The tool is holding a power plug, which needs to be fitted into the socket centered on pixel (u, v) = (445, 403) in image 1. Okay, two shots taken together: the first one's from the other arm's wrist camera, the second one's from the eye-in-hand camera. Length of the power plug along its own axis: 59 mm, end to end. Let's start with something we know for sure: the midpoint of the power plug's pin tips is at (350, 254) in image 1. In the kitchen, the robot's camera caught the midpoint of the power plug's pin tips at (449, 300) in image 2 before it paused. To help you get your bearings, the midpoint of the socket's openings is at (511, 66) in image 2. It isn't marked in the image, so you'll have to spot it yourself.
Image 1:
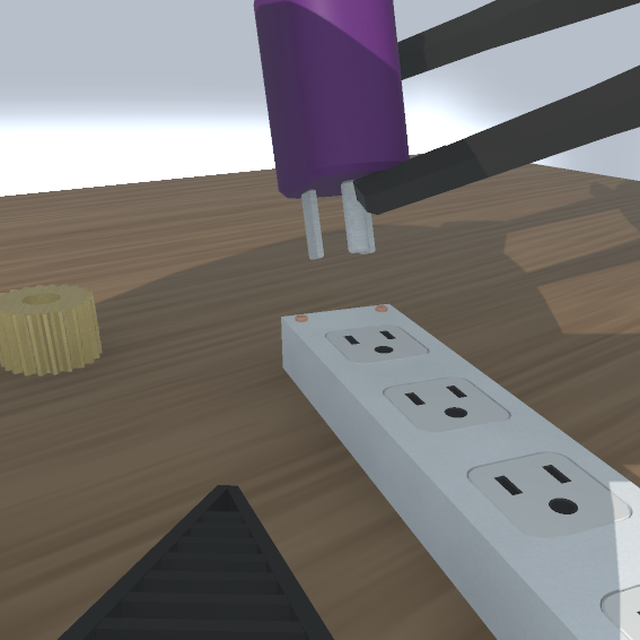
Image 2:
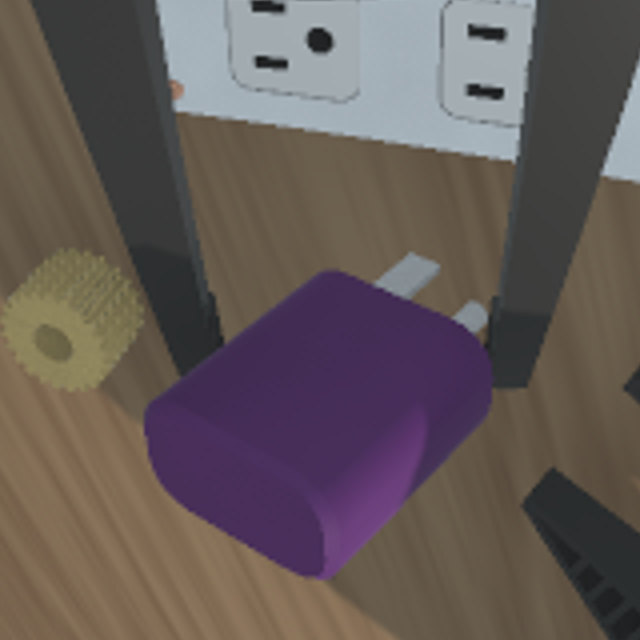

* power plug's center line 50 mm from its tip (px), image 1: (321, 18)
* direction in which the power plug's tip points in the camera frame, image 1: [0.12, 0.98, 0.17]
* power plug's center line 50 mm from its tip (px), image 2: (268, 462)
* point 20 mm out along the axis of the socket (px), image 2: (490, 110)
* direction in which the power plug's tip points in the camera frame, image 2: [0.59, -0.48, 0.65]
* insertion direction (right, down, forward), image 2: [0.30, -0.56, 0.77]
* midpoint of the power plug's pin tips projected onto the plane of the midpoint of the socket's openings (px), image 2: (498, 184)
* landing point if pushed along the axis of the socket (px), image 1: (348, 418)

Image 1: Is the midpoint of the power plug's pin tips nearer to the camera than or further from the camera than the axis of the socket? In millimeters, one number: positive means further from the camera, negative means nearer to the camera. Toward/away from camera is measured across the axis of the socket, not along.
-11

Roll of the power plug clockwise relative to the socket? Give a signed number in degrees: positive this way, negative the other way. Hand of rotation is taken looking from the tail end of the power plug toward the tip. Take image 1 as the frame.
0.0

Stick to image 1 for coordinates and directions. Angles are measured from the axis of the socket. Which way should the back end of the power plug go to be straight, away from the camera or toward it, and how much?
Toward the camera, 16.7 degrees.

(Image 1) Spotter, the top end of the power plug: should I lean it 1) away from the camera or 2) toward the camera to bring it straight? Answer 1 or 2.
2

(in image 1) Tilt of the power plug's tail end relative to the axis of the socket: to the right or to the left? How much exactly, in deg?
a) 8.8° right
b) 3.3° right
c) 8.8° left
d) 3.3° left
c

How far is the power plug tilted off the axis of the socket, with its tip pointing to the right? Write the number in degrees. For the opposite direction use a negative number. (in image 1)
8.8

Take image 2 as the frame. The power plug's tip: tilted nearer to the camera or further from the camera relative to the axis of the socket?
nearer

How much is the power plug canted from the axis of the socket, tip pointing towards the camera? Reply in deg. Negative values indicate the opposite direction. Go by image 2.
6.6
